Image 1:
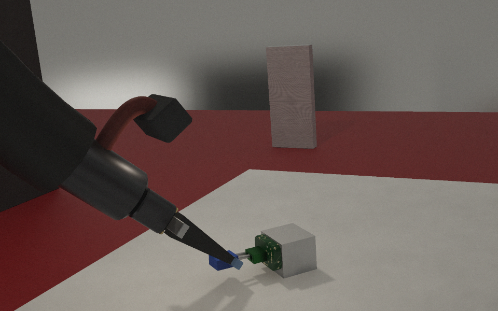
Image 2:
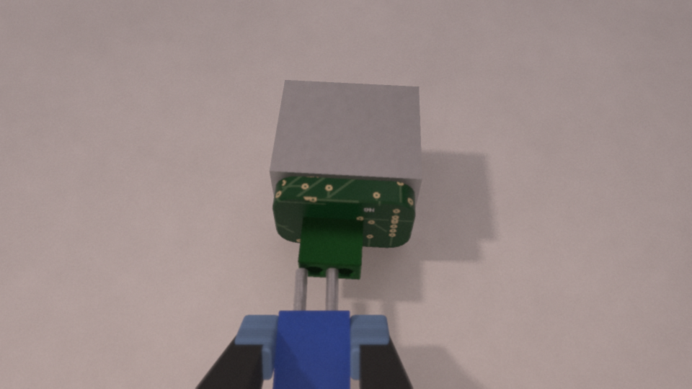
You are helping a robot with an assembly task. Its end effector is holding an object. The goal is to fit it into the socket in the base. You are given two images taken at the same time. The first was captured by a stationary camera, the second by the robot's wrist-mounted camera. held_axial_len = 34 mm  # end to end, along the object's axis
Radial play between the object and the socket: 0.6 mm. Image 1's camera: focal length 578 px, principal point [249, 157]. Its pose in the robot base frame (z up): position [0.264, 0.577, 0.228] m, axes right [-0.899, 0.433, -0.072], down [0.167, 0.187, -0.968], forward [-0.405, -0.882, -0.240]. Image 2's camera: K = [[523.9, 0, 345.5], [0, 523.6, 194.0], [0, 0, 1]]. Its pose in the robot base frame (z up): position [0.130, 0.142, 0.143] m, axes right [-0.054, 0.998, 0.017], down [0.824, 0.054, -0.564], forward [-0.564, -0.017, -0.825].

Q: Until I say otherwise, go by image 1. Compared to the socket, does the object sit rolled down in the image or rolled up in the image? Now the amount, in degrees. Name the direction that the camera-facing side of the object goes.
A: 1.0 deg up

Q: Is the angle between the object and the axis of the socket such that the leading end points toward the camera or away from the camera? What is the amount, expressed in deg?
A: 3.8 deg away

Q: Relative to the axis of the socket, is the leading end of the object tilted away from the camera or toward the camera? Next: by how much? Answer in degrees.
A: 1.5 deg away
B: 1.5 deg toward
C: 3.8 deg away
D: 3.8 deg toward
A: C

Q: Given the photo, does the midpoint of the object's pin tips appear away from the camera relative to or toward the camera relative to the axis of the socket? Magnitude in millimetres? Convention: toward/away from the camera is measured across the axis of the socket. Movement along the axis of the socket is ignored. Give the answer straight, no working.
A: 3 mm away

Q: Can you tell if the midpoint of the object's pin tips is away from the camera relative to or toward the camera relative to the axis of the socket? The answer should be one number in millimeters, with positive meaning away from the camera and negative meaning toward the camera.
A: 3

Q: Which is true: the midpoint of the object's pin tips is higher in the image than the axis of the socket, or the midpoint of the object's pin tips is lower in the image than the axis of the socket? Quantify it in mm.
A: 2 mm higher

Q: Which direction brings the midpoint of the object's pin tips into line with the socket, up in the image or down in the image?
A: down

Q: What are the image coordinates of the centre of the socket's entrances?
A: [249, 256]

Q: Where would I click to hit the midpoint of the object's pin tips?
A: [247, 254]

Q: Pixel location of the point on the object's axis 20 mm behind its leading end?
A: [227, 259]

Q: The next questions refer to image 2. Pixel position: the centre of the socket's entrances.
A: [329, 271]

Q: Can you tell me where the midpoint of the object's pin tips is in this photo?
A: [317, 271]

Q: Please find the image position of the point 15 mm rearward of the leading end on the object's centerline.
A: [315, 325]

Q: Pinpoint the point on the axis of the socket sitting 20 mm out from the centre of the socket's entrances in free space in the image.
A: [323, 346]

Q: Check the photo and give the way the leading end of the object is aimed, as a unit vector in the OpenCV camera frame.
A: [0.00, -0.80, 0.60]

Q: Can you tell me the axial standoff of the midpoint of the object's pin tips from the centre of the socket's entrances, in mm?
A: 0

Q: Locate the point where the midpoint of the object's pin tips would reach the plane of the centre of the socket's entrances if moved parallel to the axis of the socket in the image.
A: [317, 269]

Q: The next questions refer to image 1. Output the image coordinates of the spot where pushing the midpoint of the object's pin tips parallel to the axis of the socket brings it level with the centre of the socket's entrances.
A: [247, 254]
